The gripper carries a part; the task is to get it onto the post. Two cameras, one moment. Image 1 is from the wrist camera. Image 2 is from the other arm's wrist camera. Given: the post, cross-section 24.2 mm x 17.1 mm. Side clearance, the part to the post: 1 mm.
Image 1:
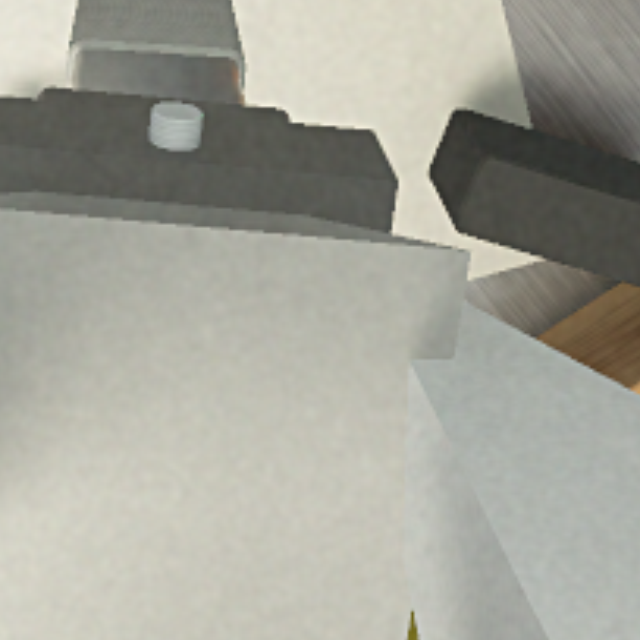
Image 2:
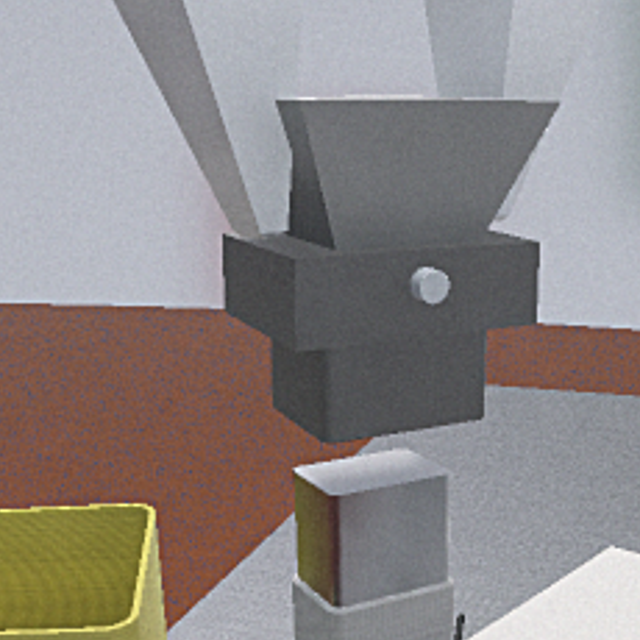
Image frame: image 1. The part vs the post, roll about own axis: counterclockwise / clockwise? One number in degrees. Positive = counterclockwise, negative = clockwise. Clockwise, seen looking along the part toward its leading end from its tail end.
-2
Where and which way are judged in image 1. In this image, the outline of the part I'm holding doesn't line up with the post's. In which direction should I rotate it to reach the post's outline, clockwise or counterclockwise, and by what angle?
Counterclockwise, 2°.
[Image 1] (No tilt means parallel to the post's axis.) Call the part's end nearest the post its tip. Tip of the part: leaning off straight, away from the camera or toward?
Away
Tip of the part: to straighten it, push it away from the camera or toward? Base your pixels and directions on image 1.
Toward
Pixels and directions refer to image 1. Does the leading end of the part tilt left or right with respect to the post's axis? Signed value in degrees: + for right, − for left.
0
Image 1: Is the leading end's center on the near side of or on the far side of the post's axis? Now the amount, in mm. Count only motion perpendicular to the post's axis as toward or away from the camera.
near side, 2.2 mm
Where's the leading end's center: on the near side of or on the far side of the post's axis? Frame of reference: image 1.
near side
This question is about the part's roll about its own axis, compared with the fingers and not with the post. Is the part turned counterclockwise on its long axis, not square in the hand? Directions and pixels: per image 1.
no
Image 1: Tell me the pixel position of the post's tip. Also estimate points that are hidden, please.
(154, 166)
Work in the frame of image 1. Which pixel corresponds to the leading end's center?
(155, 188)
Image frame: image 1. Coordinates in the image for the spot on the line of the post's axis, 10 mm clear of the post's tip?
(154, 200)
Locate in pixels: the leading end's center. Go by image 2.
(376, 412)
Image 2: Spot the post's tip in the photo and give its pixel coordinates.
(371, 470)
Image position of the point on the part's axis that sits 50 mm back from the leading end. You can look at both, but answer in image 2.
(377, 123)
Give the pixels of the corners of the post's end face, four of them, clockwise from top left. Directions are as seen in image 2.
(290, 468), (405, 447), (453, 472), (332, 496)
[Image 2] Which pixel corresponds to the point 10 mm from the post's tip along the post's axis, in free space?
(370, 417)
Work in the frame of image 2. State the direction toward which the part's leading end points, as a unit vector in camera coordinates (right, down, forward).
[0.00, 0.94, 0.33]
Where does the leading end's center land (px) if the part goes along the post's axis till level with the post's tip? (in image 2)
(377, 474)
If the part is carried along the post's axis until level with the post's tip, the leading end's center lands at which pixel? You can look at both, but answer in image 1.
(155, 151)
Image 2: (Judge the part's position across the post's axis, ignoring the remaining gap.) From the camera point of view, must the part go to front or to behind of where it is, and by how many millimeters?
To behind, 1.9 mm
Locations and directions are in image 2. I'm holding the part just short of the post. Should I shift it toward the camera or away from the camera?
I should shift it away from the camera.
